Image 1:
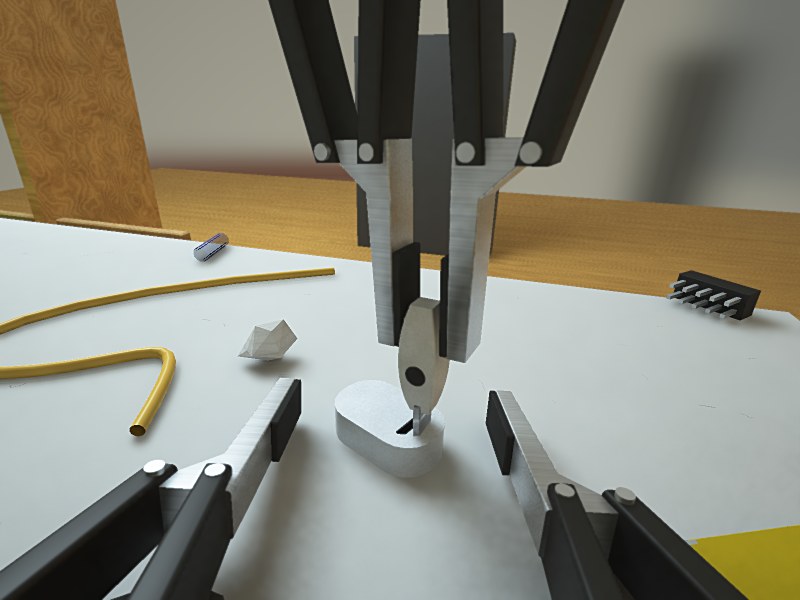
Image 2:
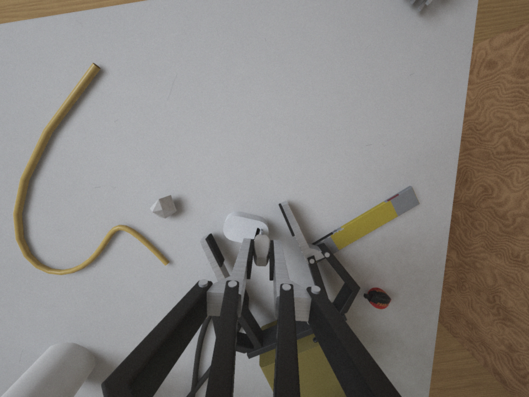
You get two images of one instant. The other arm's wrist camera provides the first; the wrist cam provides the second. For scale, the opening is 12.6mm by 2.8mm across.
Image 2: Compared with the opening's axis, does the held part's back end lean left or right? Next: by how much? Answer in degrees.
Left, 2°
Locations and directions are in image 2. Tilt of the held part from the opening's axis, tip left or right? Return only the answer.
Right
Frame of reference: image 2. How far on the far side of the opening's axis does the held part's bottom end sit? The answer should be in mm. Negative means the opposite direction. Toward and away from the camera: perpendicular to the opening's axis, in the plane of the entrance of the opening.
-0.2
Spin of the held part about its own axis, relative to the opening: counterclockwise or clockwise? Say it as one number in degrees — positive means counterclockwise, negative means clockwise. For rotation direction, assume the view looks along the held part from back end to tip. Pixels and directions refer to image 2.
12
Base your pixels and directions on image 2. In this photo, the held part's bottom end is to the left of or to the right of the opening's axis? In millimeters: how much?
Right, 4.3 mm
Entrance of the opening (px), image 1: (411, 424)
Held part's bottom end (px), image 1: (422, 427)
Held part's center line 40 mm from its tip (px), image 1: (425, 321)
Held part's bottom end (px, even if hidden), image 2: (261, 233)
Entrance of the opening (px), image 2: (257, 234)
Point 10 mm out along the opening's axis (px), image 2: (257, 239)
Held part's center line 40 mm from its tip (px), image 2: (261, 257)
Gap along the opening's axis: 0.2 mm
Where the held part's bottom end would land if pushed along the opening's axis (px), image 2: (261, 233)
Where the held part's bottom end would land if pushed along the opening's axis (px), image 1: (422, 427)
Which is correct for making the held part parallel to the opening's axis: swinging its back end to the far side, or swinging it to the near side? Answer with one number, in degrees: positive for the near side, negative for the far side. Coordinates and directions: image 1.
1
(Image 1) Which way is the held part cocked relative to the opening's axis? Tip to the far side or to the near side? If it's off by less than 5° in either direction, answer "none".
none
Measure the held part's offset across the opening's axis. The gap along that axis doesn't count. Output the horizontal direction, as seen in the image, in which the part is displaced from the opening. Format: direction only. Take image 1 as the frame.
right
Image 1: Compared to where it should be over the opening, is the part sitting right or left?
right
